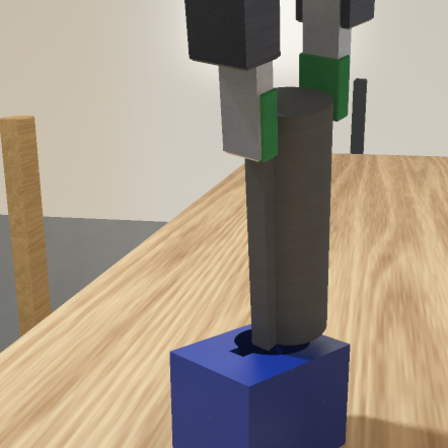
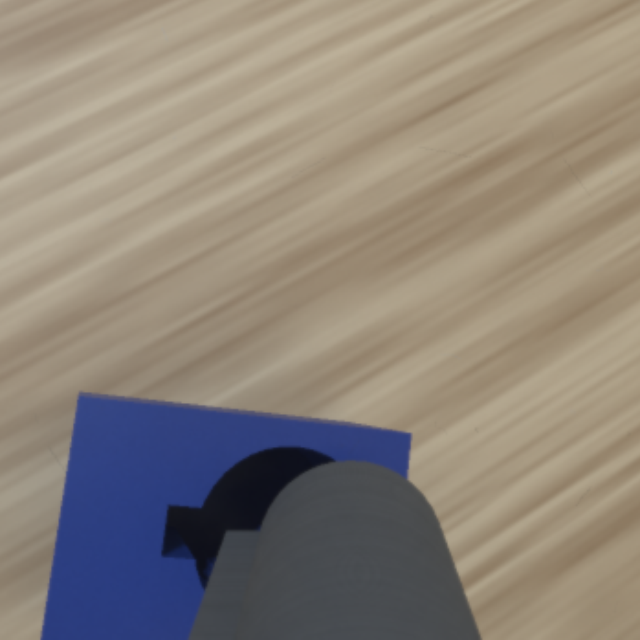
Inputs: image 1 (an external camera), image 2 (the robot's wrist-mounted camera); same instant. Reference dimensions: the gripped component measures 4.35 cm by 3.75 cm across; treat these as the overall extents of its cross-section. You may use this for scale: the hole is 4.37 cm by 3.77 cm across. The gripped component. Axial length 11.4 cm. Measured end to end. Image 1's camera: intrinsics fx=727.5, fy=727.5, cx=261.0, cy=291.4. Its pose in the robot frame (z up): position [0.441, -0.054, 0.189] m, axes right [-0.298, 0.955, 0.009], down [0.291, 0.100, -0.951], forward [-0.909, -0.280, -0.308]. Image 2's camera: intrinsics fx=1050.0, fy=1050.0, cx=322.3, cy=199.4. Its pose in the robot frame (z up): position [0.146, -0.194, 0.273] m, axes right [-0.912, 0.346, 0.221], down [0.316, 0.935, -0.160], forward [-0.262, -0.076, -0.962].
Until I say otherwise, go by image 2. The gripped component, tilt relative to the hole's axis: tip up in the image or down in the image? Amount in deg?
8° up

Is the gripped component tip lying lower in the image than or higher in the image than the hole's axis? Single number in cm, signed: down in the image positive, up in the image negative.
+0.21

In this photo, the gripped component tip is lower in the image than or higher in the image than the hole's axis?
lower

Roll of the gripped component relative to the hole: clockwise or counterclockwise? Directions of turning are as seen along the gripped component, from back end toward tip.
counterclockwise

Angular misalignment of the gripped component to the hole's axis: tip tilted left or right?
right

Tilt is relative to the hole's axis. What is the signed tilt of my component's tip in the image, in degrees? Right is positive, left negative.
13°

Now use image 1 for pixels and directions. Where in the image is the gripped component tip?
(289,322)

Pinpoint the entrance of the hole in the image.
(272,340)

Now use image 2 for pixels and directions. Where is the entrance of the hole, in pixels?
(287,541)

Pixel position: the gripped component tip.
(351,555)

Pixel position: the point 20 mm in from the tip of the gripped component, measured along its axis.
(352,589)

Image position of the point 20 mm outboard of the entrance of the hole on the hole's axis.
(307,558)

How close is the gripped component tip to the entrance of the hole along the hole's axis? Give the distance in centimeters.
0.65 cm

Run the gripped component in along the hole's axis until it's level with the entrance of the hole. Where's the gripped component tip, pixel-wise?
(343,549)

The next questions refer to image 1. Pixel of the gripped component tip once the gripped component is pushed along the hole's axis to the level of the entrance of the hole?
(289,334)

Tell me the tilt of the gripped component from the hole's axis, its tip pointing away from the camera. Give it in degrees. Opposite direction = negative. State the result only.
+15

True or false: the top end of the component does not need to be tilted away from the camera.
False
